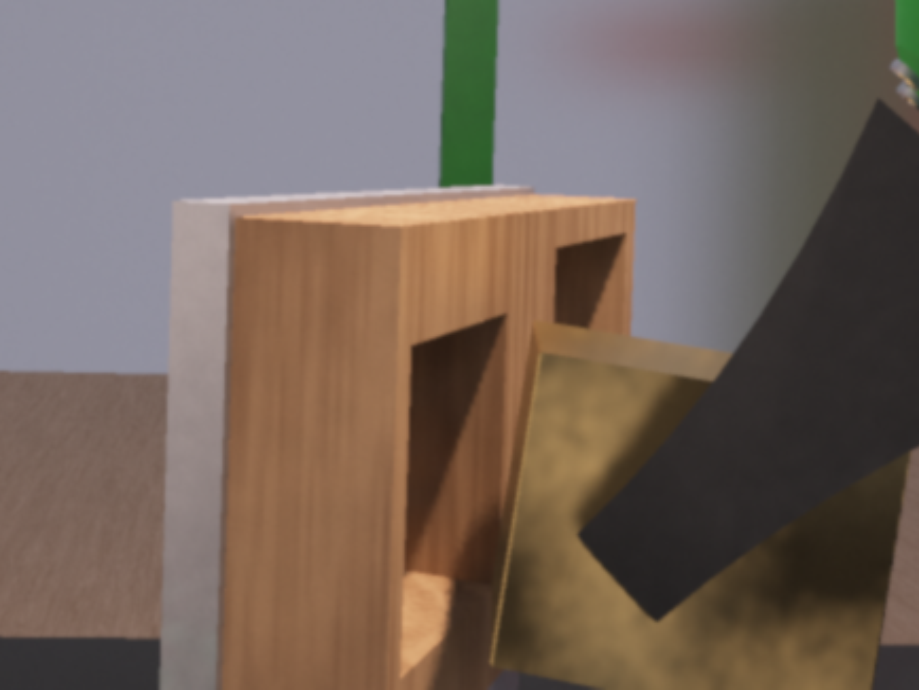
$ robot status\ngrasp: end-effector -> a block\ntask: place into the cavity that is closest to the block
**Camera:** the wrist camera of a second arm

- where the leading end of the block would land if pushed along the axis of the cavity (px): [448, 467]
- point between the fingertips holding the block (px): [657, 532]
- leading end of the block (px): [513, 475]
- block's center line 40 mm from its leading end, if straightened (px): [792, 511]
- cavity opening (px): [458, 478]
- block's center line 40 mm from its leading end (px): [785, 525]
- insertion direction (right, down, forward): [-0.91, -0.04, 0.41]
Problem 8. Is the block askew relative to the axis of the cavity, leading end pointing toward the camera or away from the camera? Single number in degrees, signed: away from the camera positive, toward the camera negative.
-17
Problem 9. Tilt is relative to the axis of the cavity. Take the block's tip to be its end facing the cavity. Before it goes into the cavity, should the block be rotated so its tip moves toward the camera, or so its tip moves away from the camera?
It should be rotated so its tip moves away from the camera.
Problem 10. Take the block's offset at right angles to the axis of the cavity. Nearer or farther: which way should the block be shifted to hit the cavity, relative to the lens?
Farther
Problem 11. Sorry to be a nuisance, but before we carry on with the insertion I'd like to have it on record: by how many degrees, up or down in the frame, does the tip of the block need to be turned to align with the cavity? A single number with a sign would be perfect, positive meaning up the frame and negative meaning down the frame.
-3°
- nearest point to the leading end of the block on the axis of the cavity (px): [522, 486]
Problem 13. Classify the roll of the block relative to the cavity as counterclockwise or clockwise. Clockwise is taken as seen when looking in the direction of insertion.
clockwise
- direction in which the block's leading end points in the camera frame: [-0.98, -0.15, 0.14]
